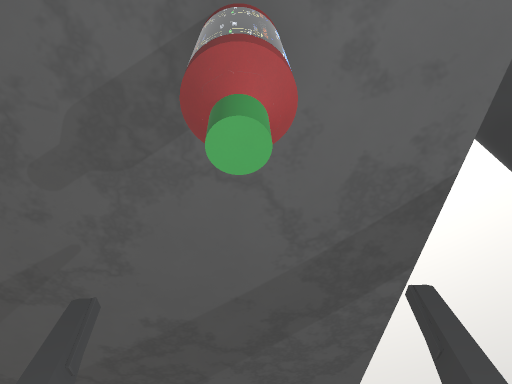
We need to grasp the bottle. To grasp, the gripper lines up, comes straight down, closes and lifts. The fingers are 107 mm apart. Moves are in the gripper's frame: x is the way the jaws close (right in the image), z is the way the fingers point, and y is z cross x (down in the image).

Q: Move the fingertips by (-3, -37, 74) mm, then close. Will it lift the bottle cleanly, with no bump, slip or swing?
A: Yes.

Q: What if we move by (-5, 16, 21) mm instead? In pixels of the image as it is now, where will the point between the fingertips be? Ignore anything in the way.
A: (242, 278)

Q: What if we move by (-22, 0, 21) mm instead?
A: (197, 252)
